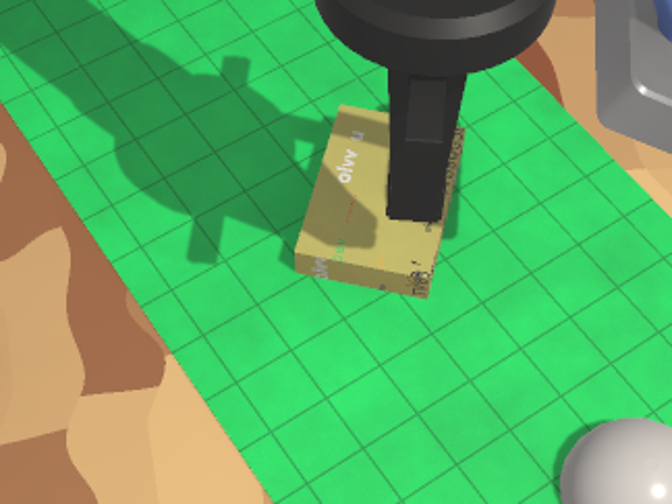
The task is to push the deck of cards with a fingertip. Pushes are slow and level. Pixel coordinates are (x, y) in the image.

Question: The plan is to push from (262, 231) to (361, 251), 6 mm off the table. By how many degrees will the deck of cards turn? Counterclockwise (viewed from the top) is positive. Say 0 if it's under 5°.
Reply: 33
